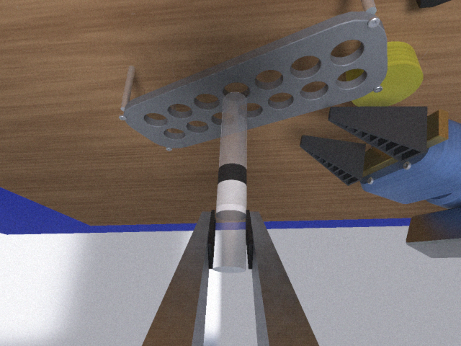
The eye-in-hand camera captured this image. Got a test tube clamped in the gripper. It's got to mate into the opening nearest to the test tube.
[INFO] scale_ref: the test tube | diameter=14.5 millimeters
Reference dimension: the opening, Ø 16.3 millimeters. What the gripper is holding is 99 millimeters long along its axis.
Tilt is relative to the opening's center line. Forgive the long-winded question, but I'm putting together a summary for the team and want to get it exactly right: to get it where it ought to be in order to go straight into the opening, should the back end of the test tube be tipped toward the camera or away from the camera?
Away
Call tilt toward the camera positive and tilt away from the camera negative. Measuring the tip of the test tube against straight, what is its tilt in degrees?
-5°
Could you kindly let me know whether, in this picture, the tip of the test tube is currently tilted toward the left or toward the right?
The tip is tilted toward the right.
